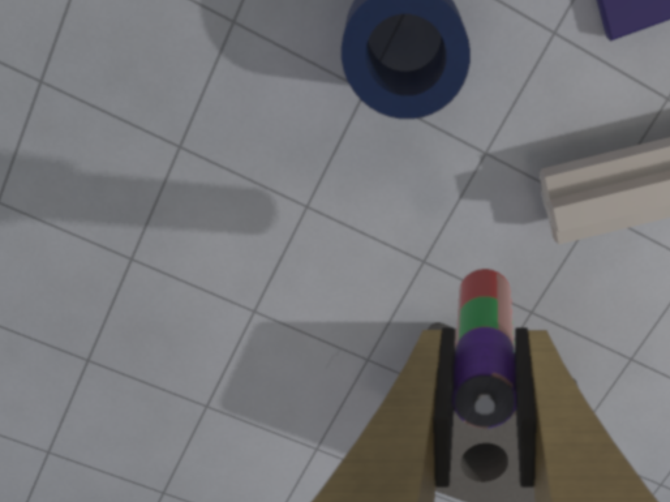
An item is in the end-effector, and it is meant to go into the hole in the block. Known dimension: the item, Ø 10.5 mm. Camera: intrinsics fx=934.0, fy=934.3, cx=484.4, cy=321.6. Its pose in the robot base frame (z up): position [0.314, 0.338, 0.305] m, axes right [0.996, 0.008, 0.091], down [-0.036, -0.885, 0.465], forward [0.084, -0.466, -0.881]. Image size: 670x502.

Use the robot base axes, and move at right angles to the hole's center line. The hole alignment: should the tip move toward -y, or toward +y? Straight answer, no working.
-y
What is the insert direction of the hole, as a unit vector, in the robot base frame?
[0.00, 0.00, -1.00]
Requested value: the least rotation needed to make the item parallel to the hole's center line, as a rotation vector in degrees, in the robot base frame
[2, 5, 0]
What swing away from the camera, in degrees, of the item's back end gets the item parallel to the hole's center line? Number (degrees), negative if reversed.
3
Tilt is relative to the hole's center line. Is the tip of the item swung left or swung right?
It's swung right.
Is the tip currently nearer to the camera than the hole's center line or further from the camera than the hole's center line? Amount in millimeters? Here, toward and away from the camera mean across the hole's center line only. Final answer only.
nearer, 45.8 mm
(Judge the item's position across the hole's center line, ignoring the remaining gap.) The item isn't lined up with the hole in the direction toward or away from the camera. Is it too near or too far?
Too near
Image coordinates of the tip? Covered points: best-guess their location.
(484, 292)
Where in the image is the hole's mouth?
(484, 462)
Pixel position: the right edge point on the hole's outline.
(508, 458)
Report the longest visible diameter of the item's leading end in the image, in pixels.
50 px
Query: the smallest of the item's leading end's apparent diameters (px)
45 px
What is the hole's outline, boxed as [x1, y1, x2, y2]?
[460, 442, 508, 482]
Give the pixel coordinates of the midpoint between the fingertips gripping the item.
(484, 357)
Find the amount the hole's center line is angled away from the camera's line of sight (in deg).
37°
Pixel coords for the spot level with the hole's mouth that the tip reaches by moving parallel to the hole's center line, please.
(482, 281)
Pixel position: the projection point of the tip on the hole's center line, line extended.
(486, 476)
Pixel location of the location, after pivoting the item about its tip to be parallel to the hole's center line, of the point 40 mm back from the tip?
(506, 398)
